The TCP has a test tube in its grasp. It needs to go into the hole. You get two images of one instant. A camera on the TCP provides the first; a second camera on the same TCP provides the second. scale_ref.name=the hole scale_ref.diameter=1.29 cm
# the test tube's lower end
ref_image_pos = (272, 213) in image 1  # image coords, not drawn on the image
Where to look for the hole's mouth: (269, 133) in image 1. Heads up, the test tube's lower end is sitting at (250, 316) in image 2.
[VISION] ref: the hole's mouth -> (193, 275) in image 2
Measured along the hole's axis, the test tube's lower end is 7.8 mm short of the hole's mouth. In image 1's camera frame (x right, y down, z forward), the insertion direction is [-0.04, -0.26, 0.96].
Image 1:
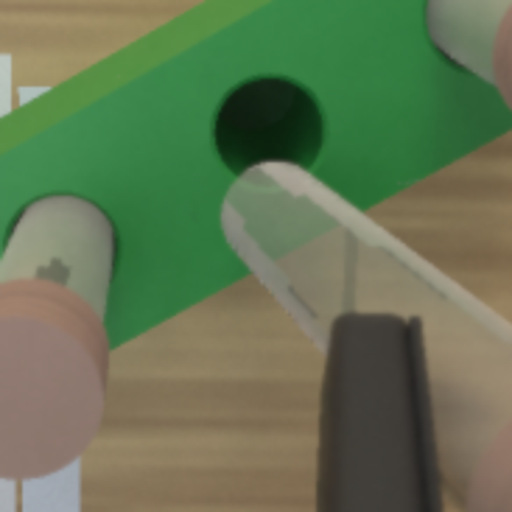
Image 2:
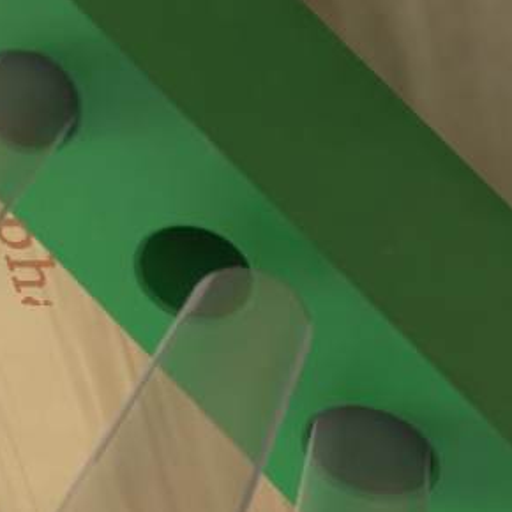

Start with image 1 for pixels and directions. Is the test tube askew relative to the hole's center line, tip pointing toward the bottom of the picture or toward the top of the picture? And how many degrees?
0°
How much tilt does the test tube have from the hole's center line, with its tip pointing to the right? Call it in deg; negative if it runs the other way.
-9
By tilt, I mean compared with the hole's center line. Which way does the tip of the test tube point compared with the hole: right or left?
Left
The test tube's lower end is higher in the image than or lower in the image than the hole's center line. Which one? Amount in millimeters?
7.8 mm lower
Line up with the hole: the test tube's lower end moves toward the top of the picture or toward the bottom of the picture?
up
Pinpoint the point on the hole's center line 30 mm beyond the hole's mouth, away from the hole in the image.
(287, 182)
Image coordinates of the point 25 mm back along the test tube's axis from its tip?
(328, 265)
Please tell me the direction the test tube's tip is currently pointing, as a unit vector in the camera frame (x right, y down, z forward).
[-0.20, -0.26, 0.95]
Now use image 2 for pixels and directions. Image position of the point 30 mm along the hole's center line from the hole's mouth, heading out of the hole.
(119, 455)
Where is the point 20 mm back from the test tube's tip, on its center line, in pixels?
(200, 417)
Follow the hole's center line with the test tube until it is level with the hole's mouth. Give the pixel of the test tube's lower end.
(263, 275)
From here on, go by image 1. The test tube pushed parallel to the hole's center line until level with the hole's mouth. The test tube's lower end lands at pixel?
(268, 199)
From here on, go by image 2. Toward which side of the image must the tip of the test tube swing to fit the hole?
Left
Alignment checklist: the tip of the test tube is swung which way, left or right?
right
